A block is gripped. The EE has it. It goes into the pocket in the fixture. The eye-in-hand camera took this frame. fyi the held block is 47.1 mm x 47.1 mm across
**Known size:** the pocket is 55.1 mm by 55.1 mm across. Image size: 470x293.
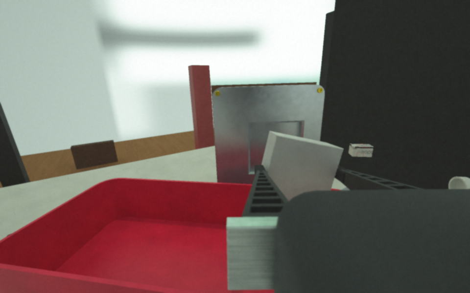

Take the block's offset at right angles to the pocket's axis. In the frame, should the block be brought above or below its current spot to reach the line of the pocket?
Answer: Below
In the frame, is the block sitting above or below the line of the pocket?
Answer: Above
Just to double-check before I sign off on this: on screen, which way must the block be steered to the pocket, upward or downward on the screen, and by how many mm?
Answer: Downward, 3 mm
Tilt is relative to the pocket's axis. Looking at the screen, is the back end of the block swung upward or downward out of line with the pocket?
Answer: upward
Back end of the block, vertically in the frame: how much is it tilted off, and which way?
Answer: 7°, up
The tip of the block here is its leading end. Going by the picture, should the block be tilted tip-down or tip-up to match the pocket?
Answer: tip-up
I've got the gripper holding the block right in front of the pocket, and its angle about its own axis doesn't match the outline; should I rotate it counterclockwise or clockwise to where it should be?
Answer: Rotate it 13° counterclockwise.
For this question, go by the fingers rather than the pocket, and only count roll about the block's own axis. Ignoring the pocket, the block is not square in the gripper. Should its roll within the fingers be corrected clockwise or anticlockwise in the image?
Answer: Anticlockwise
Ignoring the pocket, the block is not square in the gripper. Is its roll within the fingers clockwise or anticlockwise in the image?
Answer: Clockwise
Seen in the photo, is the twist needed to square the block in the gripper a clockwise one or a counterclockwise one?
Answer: It's a counterclockwise twist.
